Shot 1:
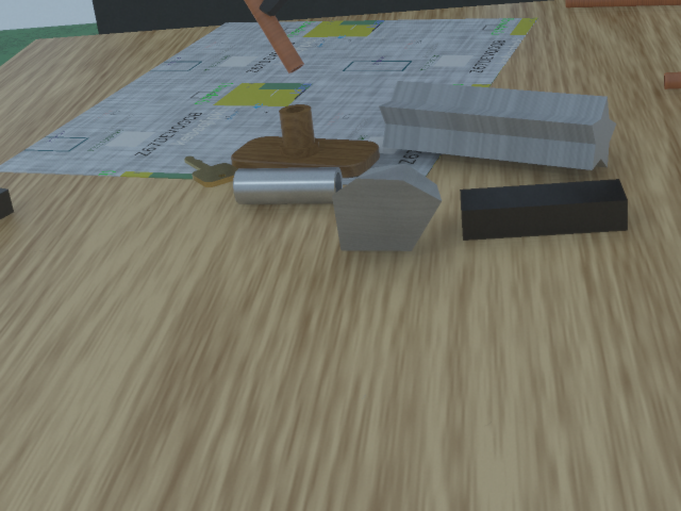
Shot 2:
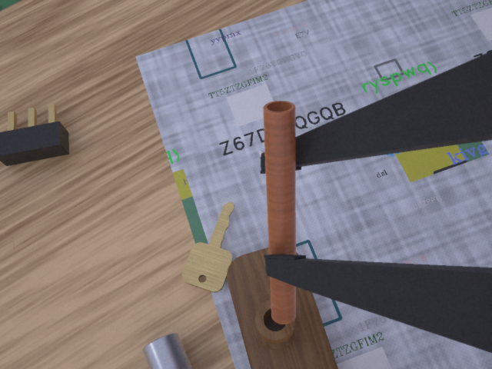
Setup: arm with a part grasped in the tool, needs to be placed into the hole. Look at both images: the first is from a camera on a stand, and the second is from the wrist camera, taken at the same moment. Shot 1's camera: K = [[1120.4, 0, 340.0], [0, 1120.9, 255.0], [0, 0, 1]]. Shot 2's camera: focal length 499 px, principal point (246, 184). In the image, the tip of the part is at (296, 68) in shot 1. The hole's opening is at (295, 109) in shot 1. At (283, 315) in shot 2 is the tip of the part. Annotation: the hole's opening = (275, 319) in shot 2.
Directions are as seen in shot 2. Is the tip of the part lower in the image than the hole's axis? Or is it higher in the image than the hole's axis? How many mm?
Lower, 1.3 mm
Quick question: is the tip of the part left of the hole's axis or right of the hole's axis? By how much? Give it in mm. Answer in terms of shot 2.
Right, 3.6 mm
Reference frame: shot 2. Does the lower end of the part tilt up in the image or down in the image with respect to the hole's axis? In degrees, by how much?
Down, 34°
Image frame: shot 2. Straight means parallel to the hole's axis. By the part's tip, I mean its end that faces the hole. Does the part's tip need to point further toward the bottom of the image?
No
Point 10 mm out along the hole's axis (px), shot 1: (292, 91)
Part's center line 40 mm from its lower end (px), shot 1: (256, 2)
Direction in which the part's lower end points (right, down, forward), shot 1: [0.52, 0.85, 0.01]
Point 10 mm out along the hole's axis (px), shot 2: (274, 315)
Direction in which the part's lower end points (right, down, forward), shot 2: [0.06, 0.84, 0.54]
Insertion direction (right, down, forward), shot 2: [0.07, 0.39, 0.92]
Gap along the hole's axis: 21.2 mm
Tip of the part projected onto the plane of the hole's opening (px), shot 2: (283, 322)
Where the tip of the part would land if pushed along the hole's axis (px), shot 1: (301, 107)
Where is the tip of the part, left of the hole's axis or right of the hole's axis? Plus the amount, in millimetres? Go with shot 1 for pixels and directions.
Right, 3.4 mm
